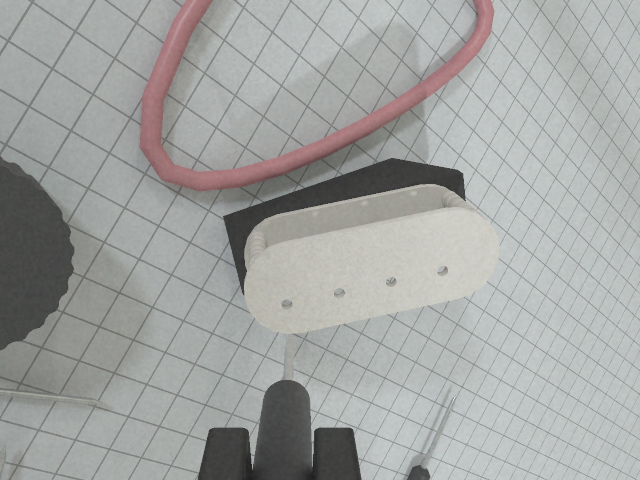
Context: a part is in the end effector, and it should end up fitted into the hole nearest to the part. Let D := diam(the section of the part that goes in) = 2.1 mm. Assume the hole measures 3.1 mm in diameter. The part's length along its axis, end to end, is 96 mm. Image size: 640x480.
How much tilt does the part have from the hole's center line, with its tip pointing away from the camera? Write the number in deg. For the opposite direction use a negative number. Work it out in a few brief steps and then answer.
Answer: If it were straight, the part would be seen about 30° from end-on
It's seen about 18° from end-on
Its rear end leans 30 - 18 = 12° towards the camera, so its tip points away from the camera
So: 12
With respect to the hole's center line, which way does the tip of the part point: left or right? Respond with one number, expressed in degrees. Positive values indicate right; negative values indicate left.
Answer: 3
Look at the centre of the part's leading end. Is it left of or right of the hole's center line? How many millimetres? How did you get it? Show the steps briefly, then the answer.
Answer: Tip at (290, 337), hole at (286, 304)
Gap along the axis ≈ 19.1 mm
Pushed straight in, it lands at (285, 303)
Its miss has a component of 1.2 px left
Scale that way ≈ 3.61 px/mm
Offset = 1.2 / 3.61 = 0.3 mm
So: 0.3 mm left
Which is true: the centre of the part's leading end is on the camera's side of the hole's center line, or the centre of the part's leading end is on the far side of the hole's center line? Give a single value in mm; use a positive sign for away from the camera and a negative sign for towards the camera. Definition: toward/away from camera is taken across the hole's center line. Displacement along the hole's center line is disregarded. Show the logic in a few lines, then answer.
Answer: Tip at (290, 337), hole at (286, 304)
Gap along the axis ≈ 19.1 mm
Pushed straight in, it lands at (285, 303)
Its miss has a component of 1.2 px towards the camera
Scale that way ≈ 3.24 px/mm
Offset = 1.2 / 3.24 = 0.4 mm
So: -0.4
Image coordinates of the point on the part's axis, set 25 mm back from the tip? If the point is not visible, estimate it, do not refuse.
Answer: (288, 376)
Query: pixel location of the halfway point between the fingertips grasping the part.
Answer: (282, 460)
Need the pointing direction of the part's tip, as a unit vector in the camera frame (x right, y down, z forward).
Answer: [-0.03, -0.15, 0.99]
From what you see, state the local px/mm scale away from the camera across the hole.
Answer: 3.2
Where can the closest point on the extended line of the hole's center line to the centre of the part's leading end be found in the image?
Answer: (291, 339)
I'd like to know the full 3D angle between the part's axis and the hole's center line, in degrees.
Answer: 12
